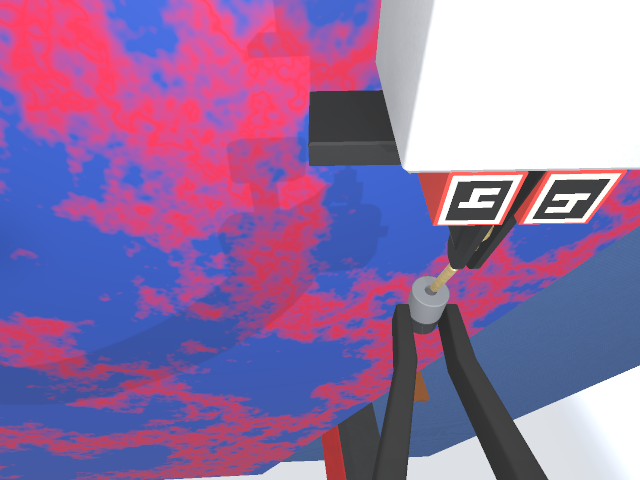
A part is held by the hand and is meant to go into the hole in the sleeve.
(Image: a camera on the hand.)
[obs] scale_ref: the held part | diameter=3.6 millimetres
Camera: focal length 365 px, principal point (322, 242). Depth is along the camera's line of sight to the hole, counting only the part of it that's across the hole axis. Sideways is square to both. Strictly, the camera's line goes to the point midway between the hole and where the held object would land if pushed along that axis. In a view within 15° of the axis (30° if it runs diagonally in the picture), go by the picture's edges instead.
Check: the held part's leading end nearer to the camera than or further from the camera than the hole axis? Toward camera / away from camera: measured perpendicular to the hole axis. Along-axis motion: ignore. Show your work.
Leading end at (434, 288), hole at (430, 290)
Gap along the axis ≈ 0.5 mm
Pushed straight in, it lands at (433, 288)
Its miss has a component of 2.6 px further from the camera
Scale that way ≈ 1.97 px/mm
Offset = 2.6 / 1.97 = 1.3 mm
So: Further
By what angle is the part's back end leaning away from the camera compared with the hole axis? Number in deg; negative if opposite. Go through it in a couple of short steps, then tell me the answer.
Leading end at (434, 288)
10 mm back along its center line: (442, 279)
If it were straight, that would be at (439, 273)
The difference has a component of 4.1 px nearer to the camera
At about 2.02 px/mm, that's 4.1 / 2.02 = 2.0 mm
Its back end leans asin(2.0 / 10) = 12° that way, so its leading end points further from the camera
So: -12
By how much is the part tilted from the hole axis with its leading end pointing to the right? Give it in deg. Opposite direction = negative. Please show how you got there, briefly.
Leading end at (434, 288)
10 mm back along its center line: (442, 279)
If it were straight, that would be at (439, 273)
The difference has a component of 4.2 px to the right
At about 2.76 px/mm, that's 4.2 / 2.76 = 1.5 mm
Its back end leans asin(1.5 / 10) = 9° that way, so its leading end points to the left
So: -9
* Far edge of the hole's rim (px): (432, 285)
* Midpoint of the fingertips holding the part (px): (460, 261)
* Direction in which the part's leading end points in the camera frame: [-0.03, 0.45, 0.89]
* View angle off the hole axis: 37 degrees
